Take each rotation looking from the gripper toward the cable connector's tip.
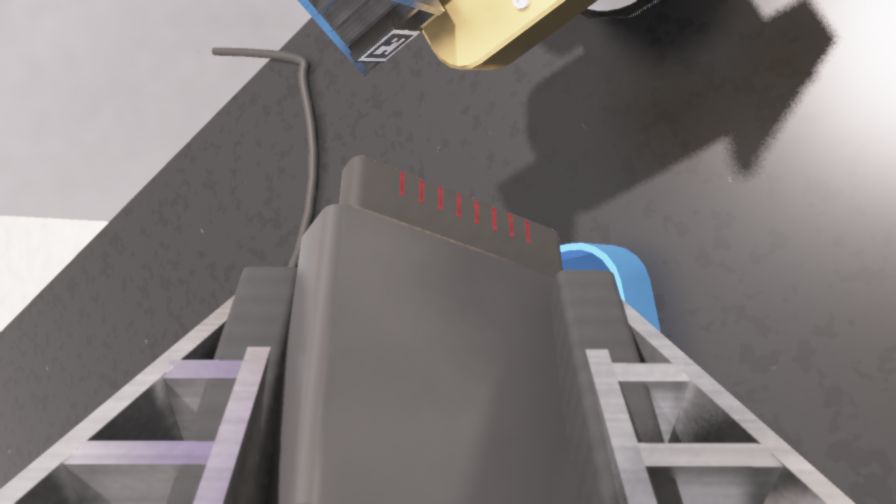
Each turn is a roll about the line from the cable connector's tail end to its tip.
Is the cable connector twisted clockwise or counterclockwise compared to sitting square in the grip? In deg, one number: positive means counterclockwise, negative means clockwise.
-30
